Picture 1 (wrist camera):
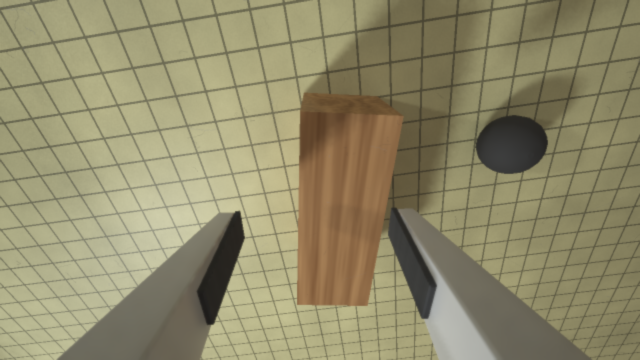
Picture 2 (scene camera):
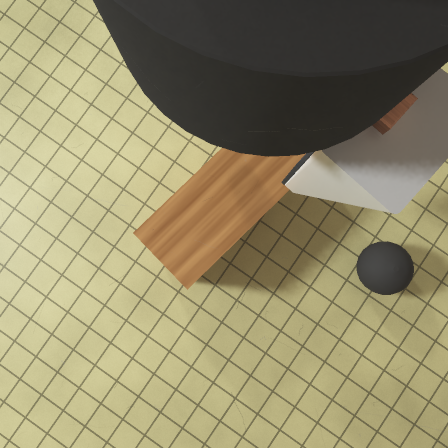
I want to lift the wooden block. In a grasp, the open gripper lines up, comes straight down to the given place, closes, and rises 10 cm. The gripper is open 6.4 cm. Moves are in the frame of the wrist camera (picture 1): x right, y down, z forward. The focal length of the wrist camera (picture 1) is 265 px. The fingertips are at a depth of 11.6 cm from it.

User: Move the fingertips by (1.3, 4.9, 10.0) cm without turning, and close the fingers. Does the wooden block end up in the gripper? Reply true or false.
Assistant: true

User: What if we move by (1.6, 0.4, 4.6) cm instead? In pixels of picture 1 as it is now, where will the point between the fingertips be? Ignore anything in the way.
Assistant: (343, 216)

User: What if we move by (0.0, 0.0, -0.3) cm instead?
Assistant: (316, 224)

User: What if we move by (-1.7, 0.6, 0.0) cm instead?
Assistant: (277, 237)
